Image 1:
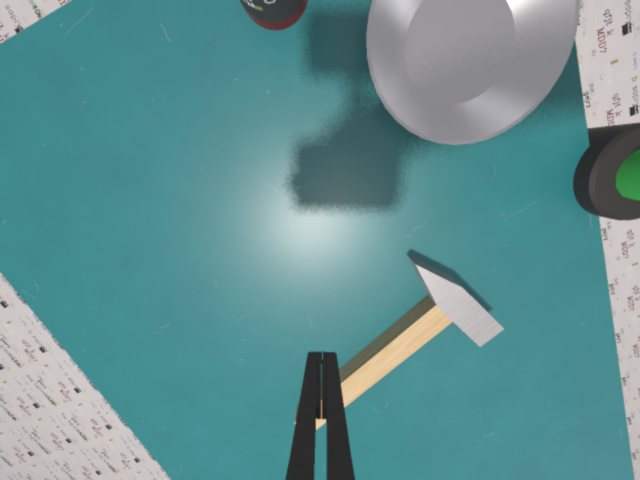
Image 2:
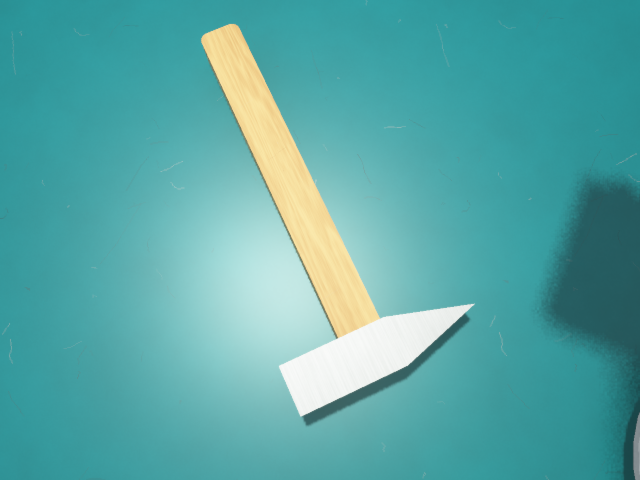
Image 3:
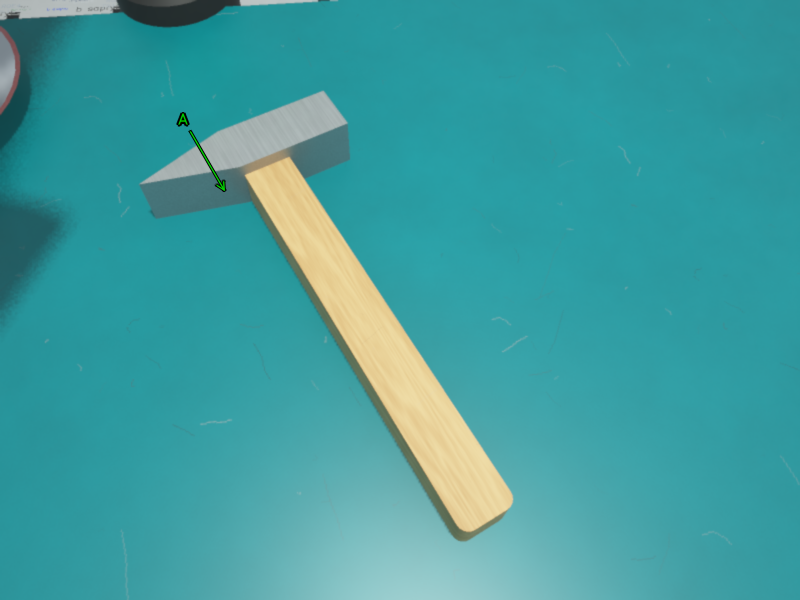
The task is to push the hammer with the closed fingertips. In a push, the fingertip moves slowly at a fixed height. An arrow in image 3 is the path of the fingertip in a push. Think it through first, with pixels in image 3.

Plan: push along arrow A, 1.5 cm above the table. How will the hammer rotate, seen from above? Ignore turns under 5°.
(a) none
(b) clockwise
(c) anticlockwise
Center of mass: [274, 171]
Path: [190, 131] to [224, 190]
Looking along the push, its line passes 3.1 cm right of the center of mass.
Pushing on the right turns it counterclockwise.
Answer: c
